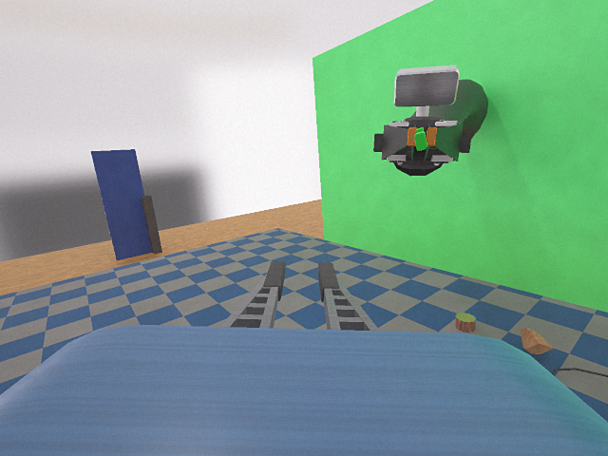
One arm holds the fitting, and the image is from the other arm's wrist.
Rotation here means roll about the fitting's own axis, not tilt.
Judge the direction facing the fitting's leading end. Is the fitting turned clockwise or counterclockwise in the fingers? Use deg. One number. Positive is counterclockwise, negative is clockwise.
16
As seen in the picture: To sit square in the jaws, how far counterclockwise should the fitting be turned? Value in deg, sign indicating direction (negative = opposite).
-16
